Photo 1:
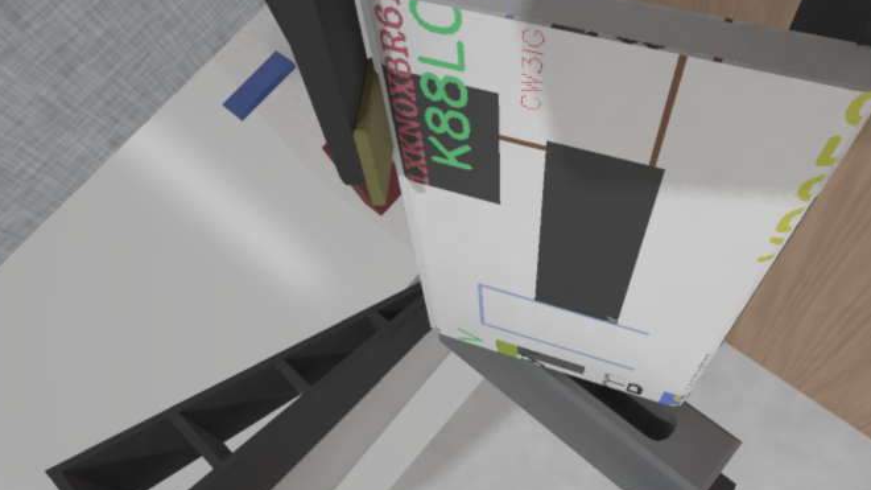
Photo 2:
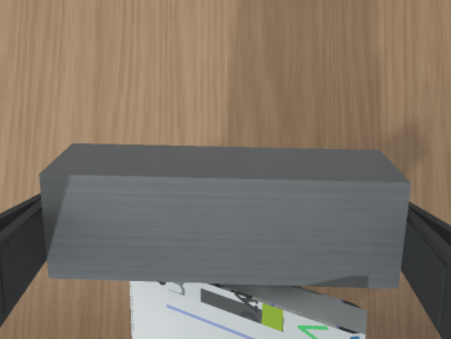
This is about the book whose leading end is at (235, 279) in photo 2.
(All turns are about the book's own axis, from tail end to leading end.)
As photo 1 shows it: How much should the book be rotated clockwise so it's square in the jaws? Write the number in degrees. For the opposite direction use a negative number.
-20
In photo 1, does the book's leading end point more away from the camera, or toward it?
away
